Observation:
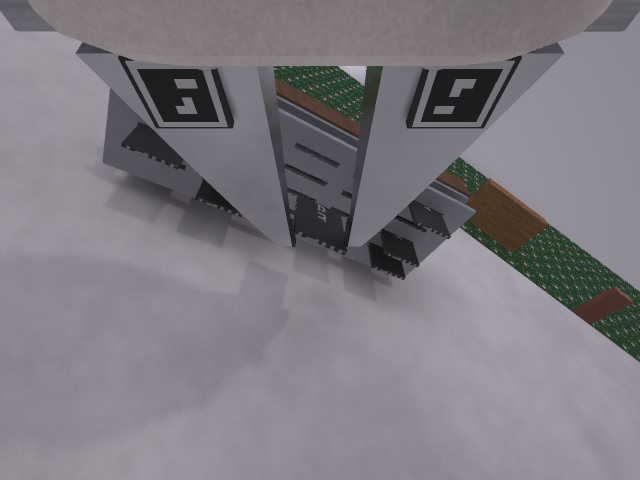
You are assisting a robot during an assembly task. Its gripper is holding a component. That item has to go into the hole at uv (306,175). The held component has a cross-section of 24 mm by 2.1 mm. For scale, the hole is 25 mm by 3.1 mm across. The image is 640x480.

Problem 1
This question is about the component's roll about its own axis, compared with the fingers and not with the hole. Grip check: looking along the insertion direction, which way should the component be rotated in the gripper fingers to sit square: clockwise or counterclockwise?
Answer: Counterclockwise
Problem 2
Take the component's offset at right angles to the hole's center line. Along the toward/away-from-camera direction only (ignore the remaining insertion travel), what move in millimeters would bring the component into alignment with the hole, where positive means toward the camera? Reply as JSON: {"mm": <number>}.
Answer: {"mm": 2}
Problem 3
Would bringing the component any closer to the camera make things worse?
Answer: No
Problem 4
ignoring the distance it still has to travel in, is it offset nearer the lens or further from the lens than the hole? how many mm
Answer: further from the lens, 2 mm
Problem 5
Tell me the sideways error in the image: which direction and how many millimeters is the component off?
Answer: Right, 7 mm
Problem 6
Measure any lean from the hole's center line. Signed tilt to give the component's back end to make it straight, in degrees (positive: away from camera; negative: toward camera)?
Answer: +10°
